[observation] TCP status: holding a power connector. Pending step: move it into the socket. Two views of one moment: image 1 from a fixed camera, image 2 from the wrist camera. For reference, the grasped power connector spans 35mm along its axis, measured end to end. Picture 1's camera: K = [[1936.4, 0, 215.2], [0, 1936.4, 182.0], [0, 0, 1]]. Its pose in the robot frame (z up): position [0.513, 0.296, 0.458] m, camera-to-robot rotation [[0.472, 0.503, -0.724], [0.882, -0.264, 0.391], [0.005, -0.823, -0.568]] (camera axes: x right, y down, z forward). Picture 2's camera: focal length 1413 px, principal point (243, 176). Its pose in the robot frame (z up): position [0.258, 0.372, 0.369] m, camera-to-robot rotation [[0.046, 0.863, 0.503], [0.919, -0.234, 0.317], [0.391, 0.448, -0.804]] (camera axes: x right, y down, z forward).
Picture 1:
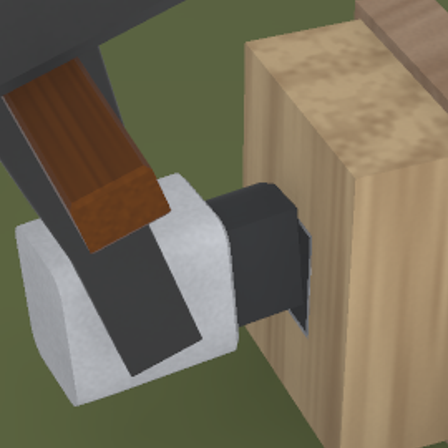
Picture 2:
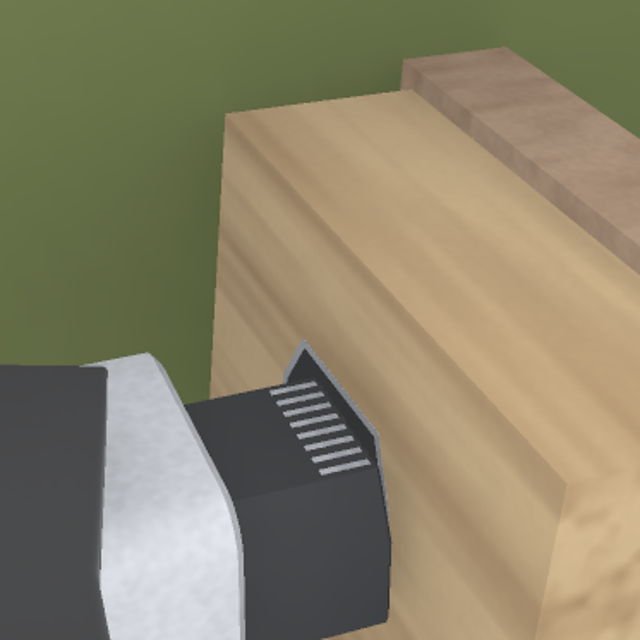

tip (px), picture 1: (282, 235)
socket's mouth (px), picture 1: (291, 262)
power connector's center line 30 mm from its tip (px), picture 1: (80, 304)
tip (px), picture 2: (346, 484)
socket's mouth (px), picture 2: (331, 453)
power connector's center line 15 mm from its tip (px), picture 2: (144, 532)
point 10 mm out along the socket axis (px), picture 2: (207, 482)
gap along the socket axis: 1 mm
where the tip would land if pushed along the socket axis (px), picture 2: (359, 481)
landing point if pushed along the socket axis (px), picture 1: (289, 233)

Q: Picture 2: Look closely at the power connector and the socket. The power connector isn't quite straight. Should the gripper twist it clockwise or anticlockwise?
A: clockwise

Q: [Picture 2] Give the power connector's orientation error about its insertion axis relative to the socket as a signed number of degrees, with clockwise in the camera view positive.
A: -2.9°

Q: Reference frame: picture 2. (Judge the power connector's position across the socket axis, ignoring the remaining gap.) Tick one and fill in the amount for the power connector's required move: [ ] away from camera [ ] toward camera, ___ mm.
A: Away from camera, 4 mm

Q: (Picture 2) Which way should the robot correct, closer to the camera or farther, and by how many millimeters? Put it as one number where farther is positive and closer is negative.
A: +4 mm

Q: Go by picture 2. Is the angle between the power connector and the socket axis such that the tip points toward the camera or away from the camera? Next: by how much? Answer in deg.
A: toward, 5.4°

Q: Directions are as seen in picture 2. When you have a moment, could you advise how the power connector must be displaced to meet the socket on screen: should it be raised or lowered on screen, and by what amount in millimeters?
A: Raised, 2 mm

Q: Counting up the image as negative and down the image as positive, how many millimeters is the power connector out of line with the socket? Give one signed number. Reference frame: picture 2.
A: +2 mm

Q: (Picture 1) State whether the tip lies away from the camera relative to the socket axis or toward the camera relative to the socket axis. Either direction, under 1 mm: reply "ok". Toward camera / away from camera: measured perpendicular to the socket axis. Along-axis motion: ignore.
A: toward
